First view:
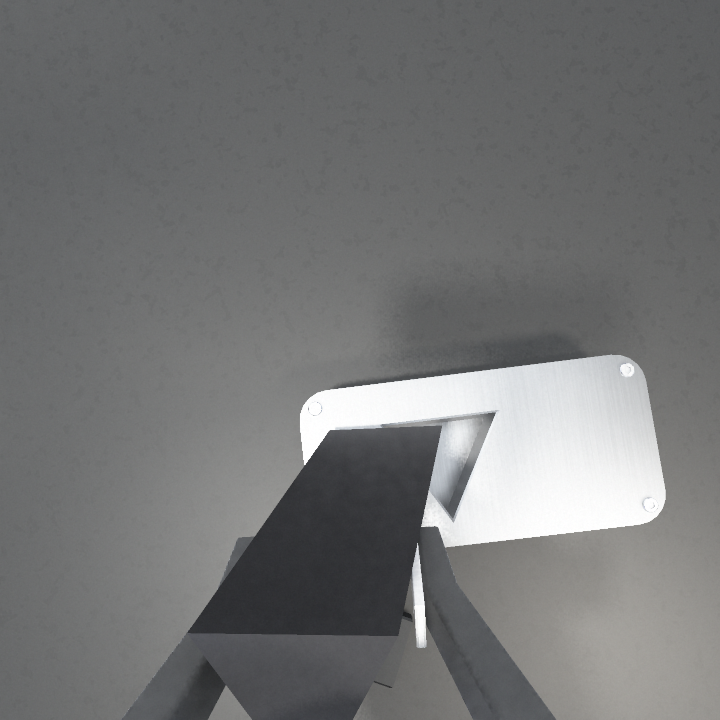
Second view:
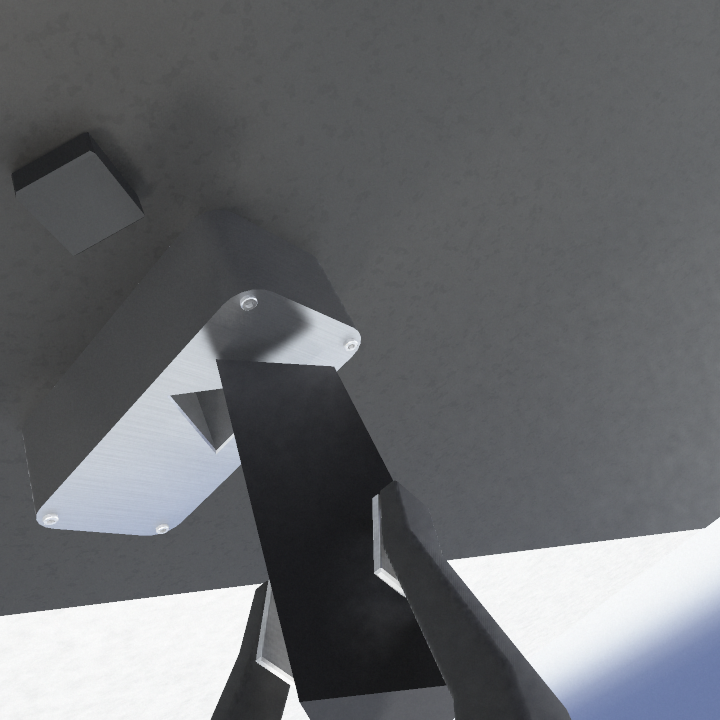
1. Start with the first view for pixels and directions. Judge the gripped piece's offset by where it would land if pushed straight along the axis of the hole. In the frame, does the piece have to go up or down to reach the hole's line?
It has to go up in the frame.
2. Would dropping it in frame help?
No
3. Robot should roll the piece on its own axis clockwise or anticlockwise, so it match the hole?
anticlockwise
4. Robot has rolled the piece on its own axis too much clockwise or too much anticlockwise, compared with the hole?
clockwise
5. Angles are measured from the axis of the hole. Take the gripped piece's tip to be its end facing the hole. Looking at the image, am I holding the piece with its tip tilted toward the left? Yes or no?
No
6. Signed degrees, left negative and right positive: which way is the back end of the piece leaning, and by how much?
-7°
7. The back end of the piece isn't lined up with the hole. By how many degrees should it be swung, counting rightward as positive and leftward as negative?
+7°
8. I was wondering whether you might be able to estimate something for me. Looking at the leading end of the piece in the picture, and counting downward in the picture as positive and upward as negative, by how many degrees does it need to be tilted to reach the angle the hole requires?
+20°
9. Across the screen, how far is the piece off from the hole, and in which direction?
18 mm to the left
